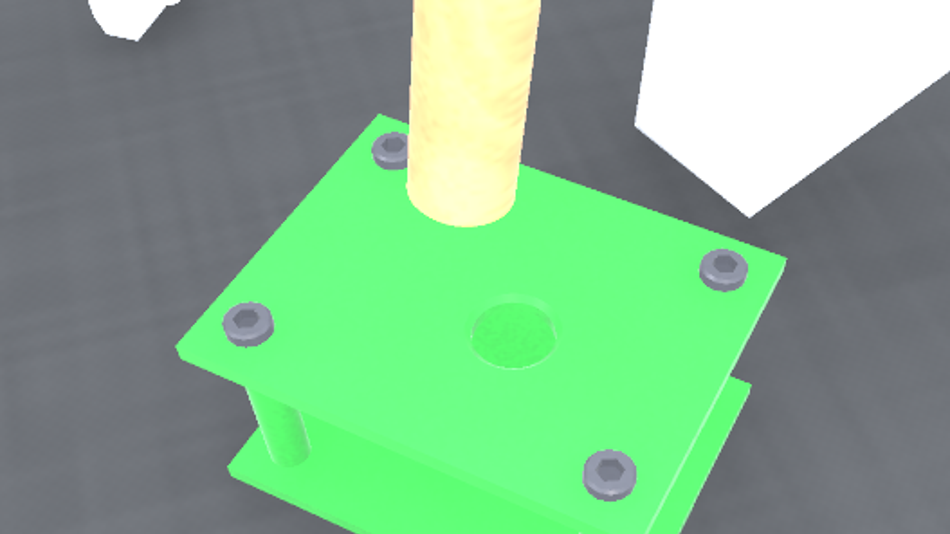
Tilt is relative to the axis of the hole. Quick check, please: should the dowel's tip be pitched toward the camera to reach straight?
No
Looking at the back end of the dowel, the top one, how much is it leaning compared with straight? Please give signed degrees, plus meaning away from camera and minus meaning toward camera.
+5°
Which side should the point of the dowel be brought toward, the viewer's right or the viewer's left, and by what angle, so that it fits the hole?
The viewer's right, 7°
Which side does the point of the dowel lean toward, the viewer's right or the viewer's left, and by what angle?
The viewer's left, 7°
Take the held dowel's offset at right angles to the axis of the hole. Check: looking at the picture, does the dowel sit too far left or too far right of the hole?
Too far left
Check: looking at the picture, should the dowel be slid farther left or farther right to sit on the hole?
Farther right
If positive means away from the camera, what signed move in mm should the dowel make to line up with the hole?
+8.2 mm
